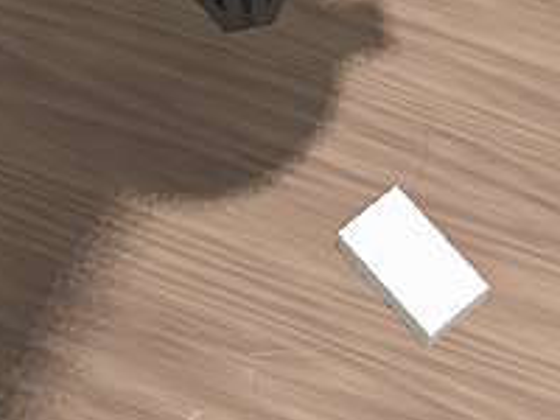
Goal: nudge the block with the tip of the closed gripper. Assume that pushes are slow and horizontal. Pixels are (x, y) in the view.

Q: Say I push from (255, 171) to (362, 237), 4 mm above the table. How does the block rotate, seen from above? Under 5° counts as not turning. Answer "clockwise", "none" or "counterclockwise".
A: none
